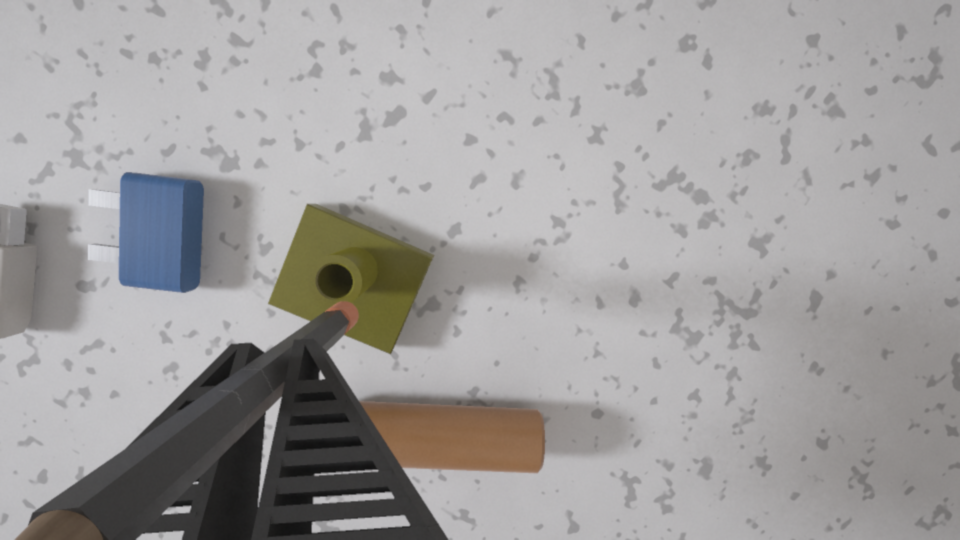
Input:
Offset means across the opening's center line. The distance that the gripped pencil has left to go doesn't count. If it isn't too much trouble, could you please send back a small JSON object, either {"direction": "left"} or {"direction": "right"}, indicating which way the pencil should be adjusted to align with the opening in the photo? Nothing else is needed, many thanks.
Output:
{"direction": "left"}
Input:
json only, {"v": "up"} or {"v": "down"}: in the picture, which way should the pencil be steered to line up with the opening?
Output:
{"v": "up"}
